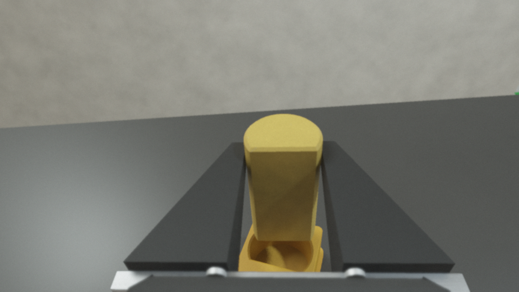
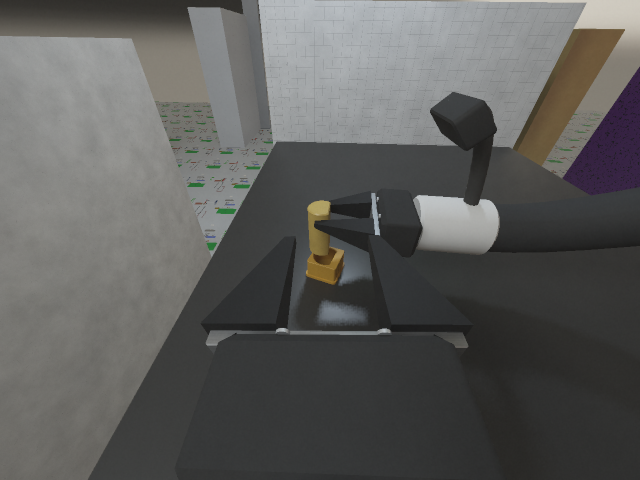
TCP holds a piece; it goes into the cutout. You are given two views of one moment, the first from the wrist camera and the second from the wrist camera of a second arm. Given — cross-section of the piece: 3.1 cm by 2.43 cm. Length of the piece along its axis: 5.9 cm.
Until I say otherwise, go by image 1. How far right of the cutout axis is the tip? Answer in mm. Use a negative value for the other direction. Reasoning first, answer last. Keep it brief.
Tip at (283,227), cutout at (280,248)
Gap along the axis ≈ 10.6 mm
Pushed straight in, it lands at (284,239)
Its miss has a component of 3.9 px right
Scale that way ≈ 1.92 px/mm
Offset = 3.9 / 1.92 = 2.0 mm
Final answer: 2.0
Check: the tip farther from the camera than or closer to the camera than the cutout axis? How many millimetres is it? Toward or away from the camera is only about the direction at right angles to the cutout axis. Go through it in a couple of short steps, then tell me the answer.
Image 1: tip at (283,227), cutout at (280,248)
Image 2: tip at (322,247), cutout at (326,255)
Let g be the gap along the axis, d the offset away from image 1's camera, and s the offset to the right in image 1
s ≈ 2.0 mm
In image 1 it looks 10.4 mm out along the axis: 0.52 g + 0.85 d - 0.01 s = 10.4
In image 2 it looks 9.4 mm out along the axis: 0.74 g + 0.04 d + 0.68 s = 9.4
Solving: g = 10.6 mm, d = 5.8 mm
Final answer: farther, 5.8 mm
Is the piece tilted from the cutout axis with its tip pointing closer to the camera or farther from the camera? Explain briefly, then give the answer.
If it were straight, the piece would be seen about 35° from end-on
It's seen about 37° from end-on
Its rear end leans 37 - 35 = 2° farther from the camera, so its tip points closer to the camera
Final answer: closer
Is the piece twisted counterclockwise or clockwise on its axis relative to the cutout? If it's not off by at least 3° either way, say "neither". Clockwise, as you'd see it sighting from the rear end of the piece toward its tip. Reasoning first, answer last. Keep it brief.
Across its tip, its midline runs from (255,227) to (312,227)
Matched to the cutout, that would run from (257,221) to (311,233)
So it's rolled about 15° counterclockwise
Final answer: counterclockwise
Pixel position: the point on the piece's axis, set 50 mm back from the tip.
(283,152)
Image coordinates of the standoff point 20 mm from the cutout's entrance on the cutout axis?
(279,225)
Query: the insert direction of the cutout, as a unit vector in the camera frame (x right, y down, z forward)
[0.05, 0.74, 0.67]
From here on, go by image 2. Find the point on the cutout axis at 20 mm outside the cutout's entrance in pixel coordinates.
(326,243)
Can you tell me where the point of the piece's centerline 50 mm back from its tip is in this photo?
(321,214)
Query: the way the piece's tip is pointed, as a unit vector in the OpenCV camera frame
[0.02, 0.78, 0.63]
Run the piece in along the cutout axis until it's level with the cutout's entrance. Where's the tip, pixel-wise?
(321,254)
